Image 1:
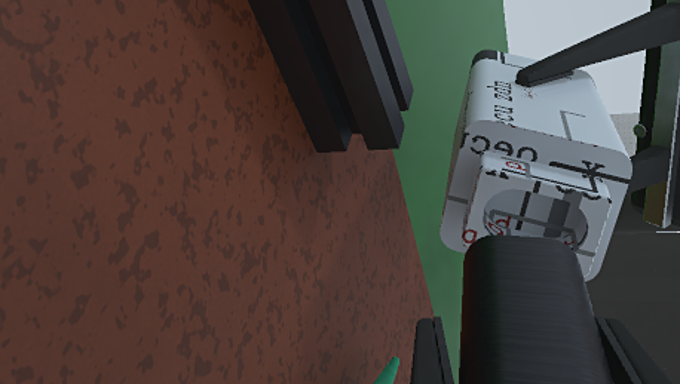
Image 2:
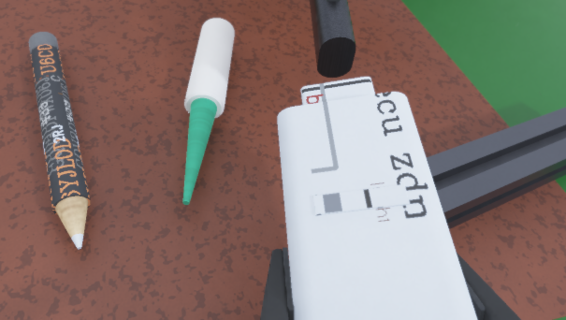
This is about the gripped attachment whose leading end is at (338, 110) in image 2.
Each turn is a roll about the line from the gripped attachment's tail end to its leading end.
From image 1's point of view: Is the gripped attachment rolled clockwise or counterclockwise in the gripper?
Clockwise

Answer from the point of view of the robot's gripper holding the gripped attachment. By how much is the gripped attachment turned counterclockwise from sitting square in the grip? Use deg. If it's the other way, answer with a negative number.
11

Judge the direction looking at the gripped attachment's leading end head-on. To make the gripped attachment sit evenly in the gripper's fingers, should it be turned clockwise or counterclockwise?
Counterclockwise
